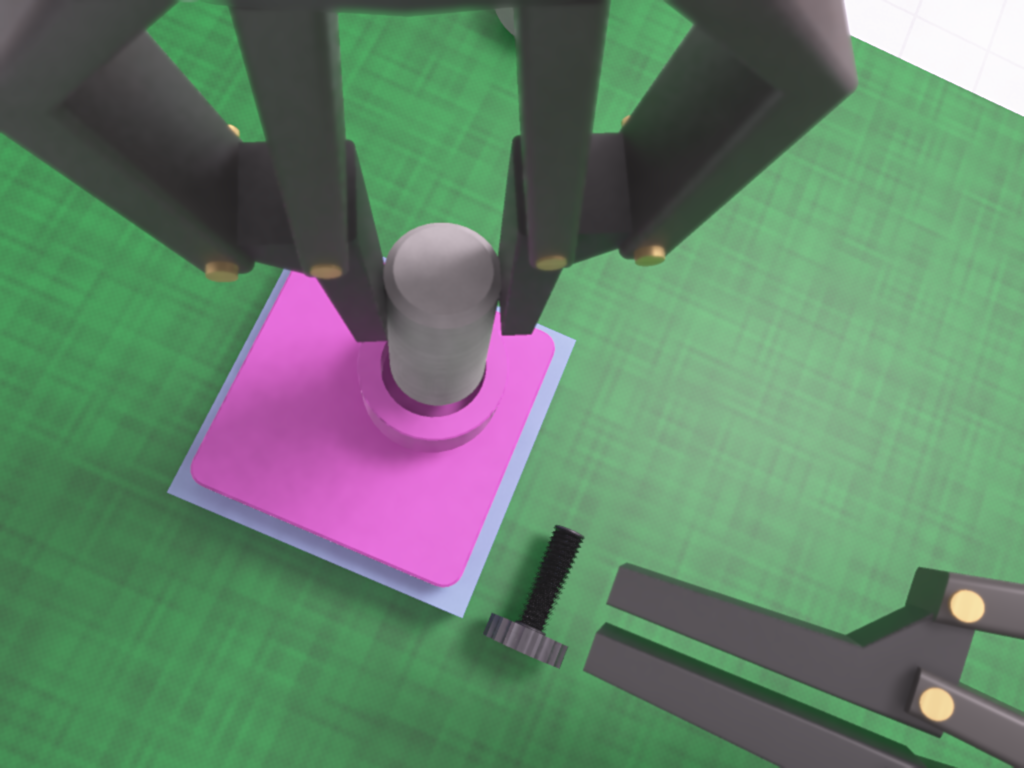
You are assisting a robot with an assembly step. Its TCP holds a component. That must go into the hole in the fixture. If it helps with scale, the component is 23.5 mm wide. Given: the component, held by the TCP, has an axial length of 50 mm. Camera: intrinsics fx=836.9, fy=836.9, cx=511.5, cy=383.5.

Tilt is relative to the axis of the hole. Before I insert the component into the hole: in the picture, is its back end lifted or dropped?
Lifted
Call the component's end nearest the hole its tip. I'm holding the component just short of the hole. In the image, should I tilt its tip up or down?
Up
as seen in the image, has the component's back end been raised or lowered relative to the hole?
it's been raised.
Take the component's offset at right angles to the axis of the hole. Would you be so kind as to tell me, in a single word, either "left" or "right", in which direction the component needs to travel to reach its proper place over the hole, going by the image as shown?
left
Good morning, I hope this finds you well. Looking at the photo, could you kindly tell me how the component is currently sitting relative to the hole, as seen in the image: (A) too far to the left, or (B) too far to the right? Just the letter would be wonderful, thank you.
B
